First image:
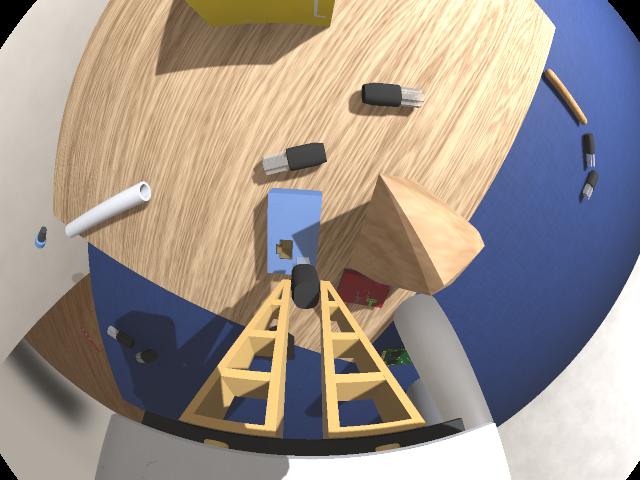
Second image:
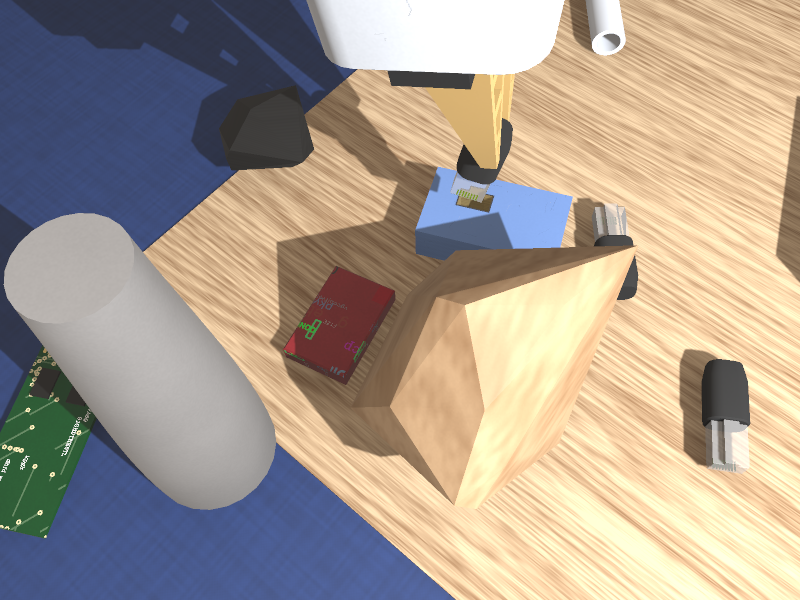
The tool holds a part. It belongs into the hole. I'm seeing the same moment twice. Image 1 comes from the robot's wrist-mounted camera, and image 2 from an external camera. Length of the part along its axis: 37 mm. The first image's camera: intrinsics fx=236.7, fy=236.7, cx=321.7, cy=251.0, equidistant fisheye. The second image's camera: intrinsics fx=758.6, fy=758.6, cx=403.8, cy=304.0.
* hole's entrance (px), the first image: (286,249)
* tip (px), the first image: (302,267)
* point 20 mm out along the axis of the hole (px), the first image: (282,265)
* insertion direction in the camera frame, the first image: [-0.05, -0.43, 0.90]
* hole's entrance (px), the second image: (474,200)
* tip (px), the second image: (467,190)
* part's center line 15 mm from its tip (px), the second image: (477,167)
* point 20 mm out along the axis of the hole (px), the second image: (477,167)
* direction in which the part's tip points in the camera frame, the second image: [-0.14, 0.37, 0.92]
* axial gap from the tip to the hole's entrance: 20 mm
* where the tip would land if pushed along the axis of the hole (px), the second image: (465,222)
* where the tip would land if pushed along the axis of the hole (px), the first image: (303,251)
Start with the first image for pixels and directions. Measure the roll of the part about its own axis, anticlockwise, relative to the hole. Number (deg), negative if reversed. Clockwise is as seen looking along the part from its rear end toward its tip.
2.4
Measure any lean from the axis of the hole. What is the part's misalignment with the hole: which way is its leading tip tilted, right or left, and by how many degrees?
Left, 2.4 degrees
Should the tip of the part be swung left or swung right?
It should be swung right.
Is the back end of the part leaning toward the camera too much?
Yes
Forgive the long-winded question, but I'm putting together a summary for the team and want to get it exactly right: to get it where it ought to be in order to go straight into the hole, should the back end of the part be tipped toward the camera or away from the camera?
Away
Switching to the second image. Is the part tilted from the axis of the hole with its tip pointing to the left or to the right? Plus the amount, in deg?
left, 10.5 deg
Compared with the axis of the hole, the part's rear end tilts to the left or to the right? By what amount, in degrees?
right, 10.5 deg
